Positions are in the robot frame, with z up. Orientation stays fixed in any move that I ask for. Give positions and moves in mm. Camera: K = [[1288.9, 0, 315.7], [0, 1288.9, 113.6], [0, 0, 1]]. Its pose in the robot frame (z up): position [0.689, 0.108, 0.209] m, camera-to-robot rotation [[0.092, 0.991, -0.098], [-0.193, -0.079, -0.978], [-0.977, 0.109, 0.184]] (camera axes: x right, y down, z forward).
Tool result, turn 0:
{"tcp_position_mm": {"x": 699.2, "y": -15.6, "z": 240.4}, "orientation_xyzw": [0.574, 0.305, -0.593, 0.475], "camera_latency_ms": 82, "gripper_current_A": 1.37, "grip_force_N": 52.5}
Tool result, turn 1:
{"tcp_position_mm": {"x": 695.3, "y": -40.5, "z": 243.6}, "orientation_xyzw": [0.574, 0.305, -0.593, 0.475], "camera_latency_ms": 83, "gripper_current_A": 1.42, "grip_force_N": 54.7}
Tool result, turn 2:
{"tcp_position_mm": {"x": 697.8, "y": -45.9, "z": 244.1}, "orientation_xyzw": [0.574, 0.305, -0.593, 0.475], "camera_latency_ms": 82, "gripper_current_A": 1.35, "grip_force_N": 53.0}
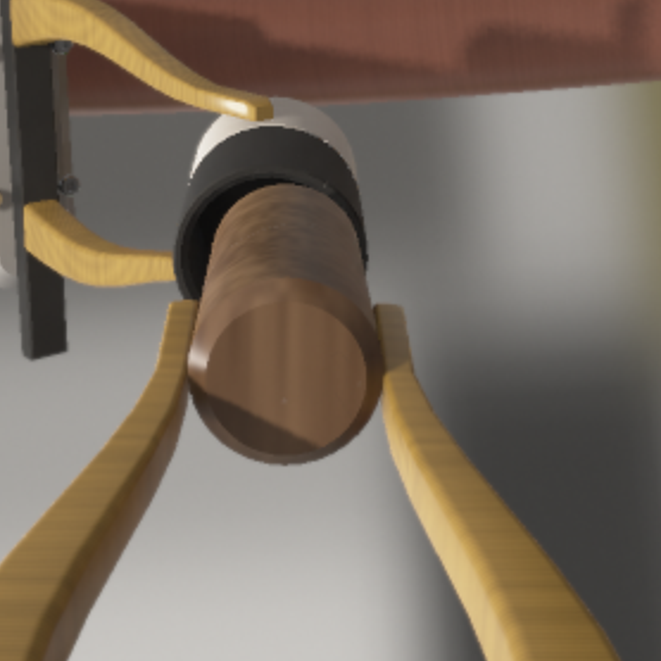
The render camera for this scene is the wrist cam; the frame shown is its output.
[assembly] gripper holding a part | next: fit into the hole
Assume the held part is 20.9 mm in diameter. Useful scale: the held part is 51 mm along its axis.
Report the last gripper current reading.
1.35 A
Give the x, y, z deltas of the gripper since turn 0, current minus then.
{"x": -1.4, "y": -30.3, "z": 3.7}
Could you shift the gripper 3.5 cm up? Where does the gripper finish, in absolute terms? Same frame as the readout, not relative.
{"x": 697.8, "y": -45.9, "z": 279.1}
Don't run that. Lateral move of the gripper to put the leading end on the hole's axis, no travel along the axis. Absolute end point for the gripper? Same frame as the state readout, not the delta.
{"x": 701.7, "y": -46.8, "z": 247.2}
